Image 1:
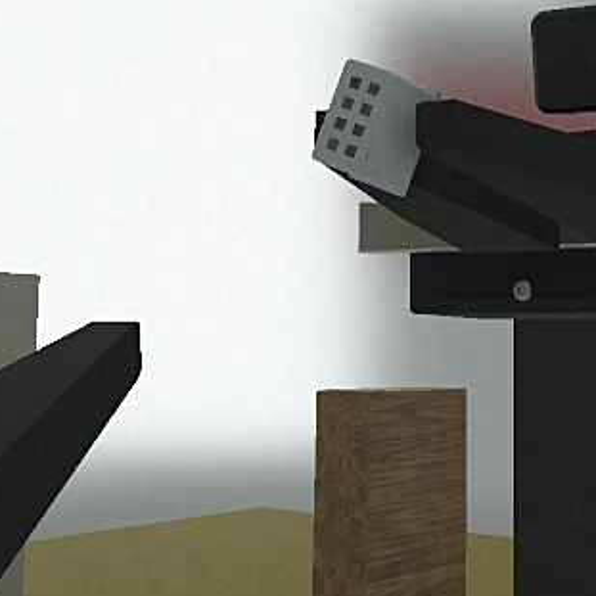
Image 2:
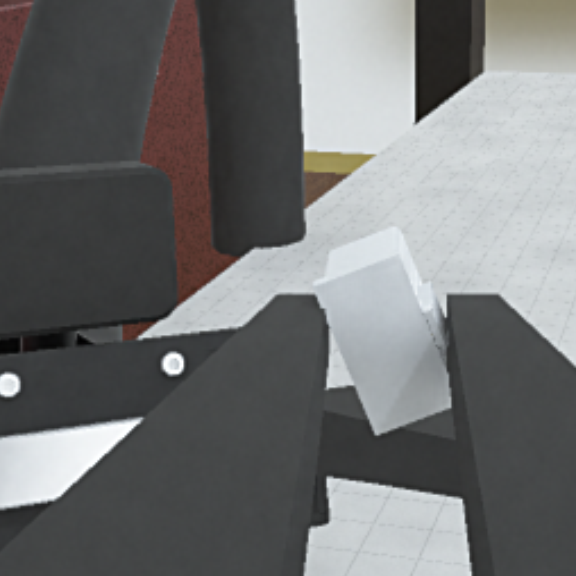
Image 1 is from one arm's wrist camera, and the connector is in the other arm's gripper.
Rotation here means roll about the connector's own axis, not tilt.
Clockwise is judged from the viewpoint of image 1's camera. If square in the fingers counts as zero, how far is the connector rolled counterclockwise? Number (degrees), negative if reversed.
-22
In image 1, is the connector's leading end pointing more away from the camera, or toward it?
toward
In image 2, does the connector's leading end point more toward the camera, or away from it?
away
